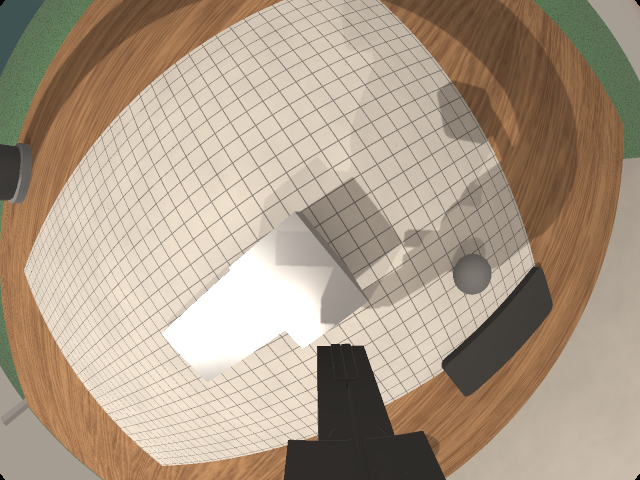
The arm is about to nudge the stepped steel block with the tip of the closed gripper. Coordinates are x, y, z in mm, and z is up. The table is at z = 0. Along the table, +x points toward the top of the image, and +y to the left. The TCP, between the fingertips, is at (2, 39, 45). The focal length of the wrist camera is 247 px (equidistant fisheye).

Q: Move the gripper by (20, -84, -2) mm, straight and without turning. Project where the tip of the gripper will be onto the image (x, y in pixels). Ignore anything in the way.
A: (463, 311)

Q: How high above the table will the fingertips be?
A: 43 mm

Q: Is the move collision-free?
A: Yes.

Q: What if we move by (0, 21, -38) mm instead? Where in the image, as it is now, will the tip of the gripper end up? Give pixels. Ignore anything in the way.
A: (307, 325)

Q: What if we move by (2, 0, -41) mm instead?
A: (334, 320)

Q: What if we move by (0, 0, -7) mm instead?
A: (339, 346)

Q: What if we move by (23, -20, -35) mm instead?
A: (364, 298)

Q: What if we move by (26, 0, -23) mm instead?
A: (337, 300)

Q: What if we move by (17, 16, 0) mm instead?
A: (313, 329)

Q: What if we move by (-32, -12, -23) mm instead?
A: (351, 369)
